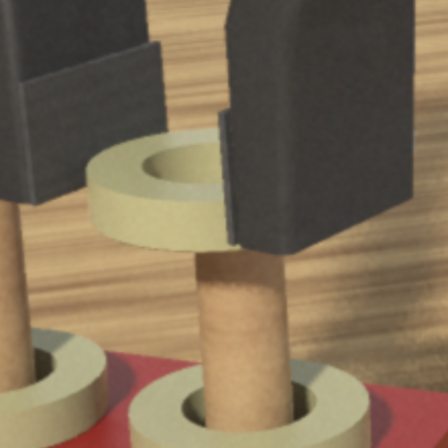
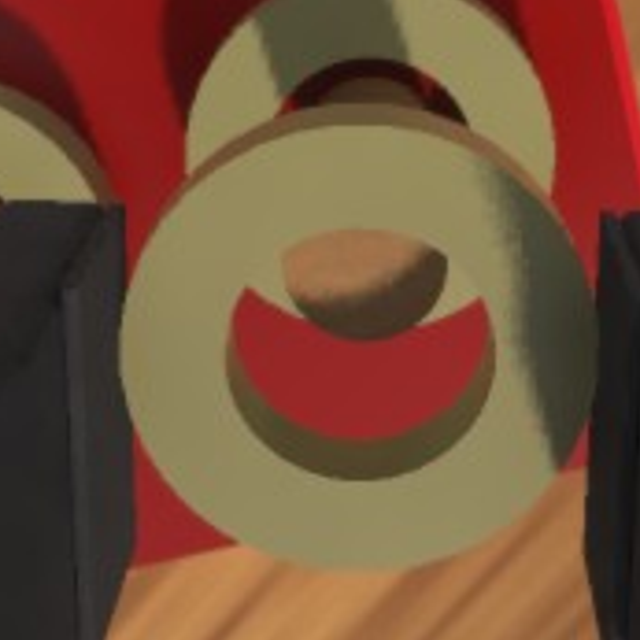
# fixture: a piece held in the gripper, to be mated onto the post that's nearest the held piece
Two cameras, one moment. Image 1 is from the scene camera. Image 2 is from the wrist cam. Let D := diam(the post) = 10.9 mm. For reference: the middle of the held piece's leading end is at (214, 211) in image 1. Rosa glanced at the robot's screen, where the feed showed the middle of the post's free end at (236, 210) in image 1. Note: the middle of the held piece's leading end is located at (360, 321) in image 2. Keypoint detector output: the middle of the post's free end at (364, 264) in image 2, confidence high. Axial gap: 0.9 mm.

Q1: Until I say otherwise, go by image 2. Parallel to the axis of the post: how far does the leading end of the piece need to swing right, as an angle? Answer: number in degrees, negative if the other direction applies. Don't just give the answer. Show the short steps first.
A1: Leading end at (360, 321)
10 mm back along its center line: (360, 383)
If it were straight, that would be at (356, 384)
The difference has a component of 3.4 px right
At about 16.83 px/mm, that's 3.4 / 16.83 = 0.2 mm
Its rear end leans asin(0.2 / 10) = 1° that way, so its leading end points left
Final answer: 1

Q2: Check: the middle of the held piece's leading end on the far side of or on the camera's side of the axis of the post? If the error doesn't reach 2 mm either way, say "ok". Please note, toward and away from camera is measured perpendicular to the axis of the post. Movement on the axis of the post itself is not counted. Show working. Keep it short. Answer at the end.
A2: Image 2: leading end at (360, 321), post at (364, 264)
Image 1: leading end at (214, 211), post at (236, 210)
Let g be the gap along the axis, d the offset away from image 2's camera, and s the offset to the right in image 2
s ≈ -0.1 mm
In image 2 it looks 3.7 mm out along the axis: 0.34 g + 0.94 d = 3.7
In image 1 it looks 0.0 mm out along the axis: 0.95 g - 0.22 d - 0.21 s = 0.0
Solving: g = 0.8 mm, d = 3.6 mm
Final answer: Far side
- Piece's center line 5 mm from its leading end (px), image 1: (212, 171)
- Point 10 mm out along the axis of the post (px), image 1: (231, 130)
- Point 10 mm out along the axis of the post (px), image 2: (361, 321)
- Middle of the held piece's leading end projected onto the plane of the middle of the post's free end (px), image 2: (360, 316)
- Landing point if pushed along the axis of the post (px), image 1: (215, 218)

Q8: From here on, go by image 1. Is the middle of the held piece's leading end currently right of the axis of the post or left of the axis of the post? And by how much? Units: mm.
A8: Left, 2.6 mm
